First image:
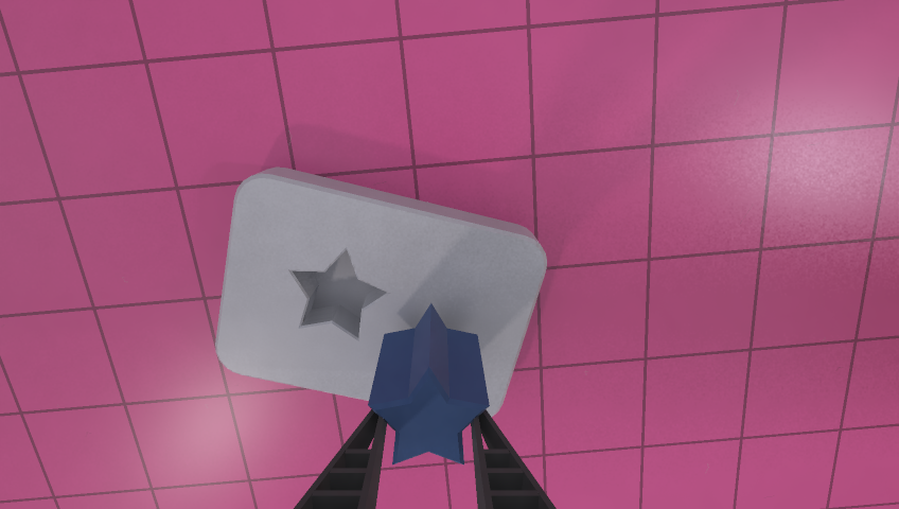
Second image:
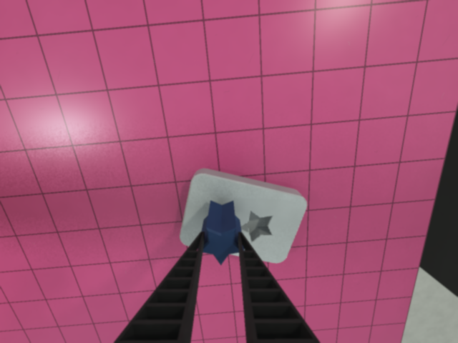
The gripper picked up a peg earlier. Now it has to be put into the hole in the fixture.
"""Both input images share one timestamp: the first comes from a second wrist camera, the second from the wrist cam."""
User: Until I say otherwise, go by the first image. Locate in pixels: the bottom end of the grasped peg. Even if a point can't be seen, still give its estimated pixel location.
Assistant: [430, 346]
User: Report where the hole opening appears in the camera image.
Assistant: [336, 296]
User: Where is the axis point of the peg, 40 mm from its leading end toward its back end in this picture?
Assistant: [429, 409]
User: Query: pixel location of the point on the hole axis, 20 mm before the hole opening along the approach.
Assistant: [325, 319]
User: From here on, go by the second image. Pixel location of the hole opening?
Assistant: [257, 227]
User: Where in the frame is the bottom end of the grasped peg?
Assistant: [221, 213]
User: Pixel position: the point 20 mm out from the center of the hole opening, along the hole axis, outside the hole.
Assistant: [260, 239]
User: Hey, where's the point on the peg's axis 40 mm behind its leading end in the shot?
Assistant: [221, 239]
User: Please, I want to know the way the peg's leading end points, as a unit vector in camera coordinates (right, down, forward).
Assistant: [-0.02, -0.29, 0.96]
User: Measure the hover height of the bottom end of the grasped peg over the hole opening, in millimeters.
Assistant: 5.3 mm
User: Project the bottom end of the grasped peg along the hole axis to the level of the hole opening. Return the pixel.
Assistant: [221, 211]
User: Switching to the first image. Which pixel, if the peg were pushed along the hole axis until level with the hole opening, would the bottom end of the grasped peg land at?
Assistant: [431, 339]
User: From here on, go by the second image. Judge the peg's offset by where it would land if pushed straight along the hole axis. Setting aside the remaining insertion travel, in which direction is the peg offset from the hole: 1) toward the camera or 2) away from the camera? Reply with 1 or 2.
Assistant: 1
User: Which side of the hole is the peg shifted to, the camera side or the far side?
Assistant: The camera side, 22.9 mm.
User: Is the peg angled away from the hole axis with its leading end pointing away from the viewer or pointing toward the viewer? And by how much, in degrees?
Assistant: 0.0 deg
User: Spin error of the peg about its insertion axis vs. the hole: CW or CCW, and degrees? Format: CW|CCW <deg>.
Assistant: CCW 13.1
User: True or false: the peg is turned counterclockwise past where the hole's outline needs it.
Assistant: True
